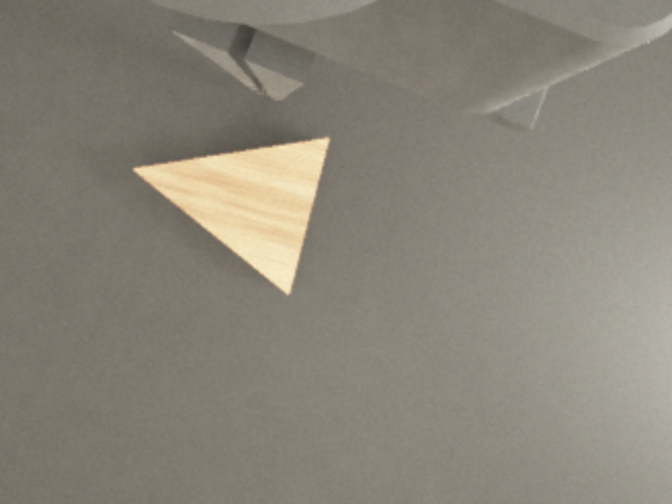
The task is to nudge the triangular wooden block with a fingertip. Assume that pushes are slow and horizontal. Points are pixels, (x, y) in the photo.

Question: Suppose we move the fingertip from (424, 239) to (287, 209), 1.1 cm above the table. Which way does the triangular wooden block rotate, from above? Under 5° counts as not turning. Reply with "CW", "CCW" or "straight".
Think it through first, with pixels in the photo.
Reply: In the photo, it goes mostly left.
The center of mass is at (250, 200).
The push's line passes through the center of mass.
Pushing left, through the center of mass, slides it with almost no turn.
Answer: straight
